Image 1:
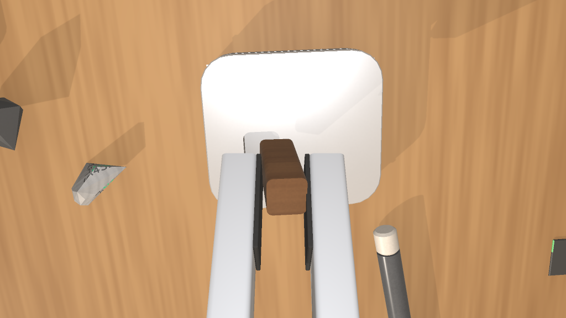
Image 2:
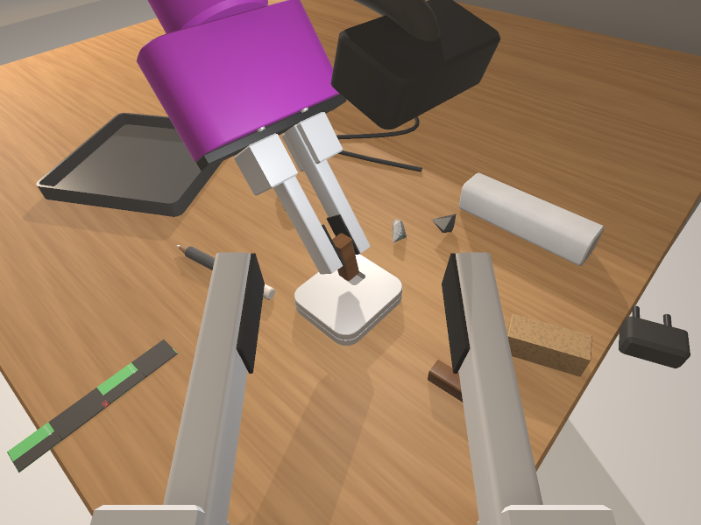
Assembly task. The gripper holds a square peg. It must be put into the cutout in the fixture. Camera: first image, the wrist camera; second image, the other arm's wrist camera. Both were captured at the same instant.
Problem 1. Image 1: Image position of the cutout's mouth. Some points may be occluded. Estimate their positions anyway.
(261, 149)
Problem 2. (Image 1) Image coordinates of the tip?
(276, 154)
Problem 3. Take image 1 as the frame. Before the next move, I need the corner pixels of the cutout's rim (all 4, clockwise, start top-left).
(242, 132), (279, 131), (280, 165), (245, 167)
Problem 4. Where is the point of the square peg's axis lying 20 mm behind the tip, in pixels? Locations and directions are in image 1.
(282, 179)
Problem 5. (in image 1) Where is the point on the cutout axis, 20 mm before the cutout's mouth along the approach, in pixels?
(260, 165)
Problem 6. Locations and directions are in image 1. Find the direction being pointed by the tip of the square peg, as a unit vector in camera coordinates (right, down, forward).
[-0.11, -0.39, 0.92]
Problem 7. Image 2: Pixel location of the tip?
(348, 273)
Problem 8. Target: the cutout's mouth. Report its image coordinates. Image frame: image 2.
(354, 276)
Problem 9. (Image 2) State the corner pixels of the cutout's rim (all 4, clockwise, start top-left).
(341, 277), (353, 267), (367, 276), (354, 286)
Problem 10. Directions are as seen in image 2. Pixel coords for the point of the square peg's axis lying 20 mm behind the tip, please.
(343, 253)
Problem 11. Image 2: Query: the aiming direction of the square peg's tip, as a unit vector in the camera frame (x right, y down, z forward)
[0.17, 0.71, 0.69]
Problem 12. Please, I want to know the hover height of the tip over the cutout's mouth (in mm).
8.2
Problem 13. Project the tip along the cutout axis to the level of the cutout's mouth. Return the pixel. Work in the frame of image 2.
(349, 280)
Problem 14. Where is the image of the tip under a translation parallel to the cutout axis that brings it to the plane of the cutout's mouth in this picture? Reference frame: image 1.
(276, 148)
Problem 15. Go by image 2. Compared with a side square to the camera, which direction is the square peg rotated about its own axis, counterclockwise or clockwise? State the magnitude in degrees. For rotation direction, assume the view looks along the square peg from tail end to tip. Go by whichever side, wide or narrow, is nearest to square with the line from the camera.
34 deg counterclockwise
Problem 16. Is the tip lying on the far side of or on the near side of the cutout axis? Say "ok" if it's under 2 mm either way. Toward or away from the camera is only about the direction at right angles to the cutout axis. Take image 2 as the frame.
Near side
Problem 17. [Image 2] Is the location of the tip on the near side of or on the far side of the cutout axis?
Near side
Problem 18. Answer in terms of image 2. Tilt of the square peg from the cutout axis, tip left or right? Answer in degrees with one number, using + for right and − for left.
+8
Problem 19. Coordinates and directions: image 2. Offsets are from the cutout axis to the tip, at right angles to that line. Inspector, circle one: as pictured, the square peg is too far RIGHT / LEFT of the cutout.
Left
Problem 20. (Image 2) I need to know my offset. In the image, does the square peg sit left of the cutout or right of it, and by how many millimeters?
Left of it, 3.7 mm
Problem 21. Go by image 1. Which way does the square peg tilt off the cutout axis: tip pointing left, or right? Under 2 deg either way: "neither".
Left
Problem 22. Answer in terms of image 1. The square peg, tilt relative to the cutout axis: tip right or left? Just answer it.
Left
